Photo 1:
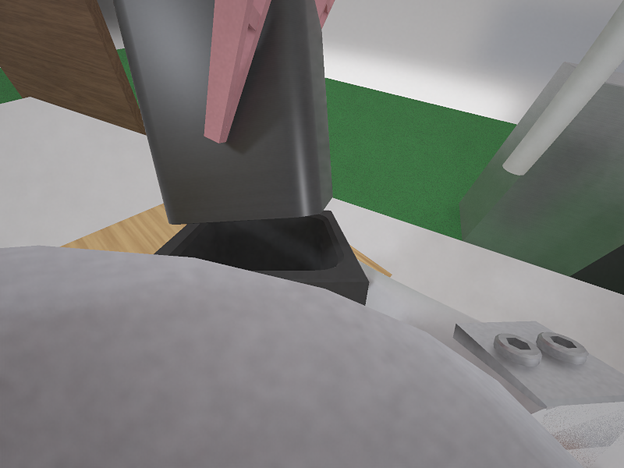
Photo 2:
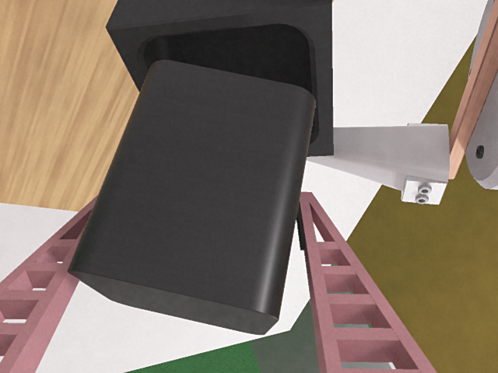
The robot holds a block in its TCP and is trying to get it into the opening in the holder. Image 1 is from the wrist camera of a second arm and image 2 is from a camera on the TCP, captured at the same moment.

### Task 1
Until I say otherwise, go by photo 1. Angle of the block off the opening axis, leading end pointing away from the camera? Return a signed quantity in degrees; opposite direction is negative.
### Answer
-9
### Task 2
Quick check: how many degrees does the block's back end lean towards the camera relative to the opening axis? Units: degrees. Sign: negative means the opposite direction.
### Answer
-9
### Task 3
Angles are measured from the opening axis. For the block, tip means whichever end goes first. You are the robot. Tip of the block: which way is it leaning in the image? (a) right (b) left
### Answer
a
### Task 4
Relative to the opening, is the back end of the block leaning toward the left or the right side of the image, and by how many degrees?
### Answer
Toward the left side, 6 degrees
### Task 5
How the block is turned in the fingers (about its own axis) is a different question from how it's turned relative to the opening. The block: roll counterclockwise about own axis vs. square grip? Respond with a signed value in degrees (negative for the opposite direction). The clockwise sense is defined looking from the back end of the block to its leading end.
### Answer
-4
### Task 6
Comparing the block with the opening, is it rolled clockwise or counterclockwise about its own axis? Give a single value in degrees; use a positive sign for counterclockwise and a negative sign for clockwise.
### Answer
-14
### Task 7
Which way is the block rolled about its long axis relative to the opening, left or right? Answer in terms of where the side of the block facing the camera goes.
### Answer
left
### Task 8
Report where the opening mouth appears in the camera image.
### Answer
[265, 233]
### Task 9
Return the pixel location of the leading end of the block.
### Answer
[264, 207]
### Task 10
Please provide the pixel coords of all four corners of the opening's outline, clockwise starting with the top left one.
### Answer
[215, 211], [322, 213], [344, 267], [162, 267]
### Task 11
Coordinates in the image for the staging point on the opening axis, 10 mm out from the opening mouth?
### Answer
[264, 212]
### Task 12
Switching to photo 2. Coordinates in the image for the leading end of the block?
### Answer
[231, 122]
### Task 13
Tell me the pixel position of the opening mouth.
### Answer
[234, 100]
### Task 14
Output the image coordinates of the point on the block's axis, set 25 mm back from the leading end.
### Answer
[215, 179]
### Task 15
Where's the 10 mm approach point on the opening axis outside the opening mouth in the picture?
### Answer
[232, 118]
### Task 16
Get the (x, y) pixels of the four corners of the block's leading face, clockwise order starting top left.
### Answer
[145, 54], [321, 89], [293, 172], [168, 145]
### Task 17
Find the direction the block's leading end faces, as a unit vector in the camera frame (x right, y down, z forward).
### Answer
[0.21, -0.88, 0.42]
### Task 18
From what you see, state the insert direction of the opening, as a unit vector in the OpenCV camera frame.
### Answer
[0.09, -0.82, 0.56]
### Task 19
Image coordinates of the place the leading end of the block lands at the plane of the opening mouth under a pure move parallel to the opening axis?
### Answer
[234, 100]
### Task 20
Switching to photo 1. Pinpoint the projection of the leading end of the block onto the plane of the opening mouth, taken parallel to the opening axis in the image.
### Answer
[265, 233]
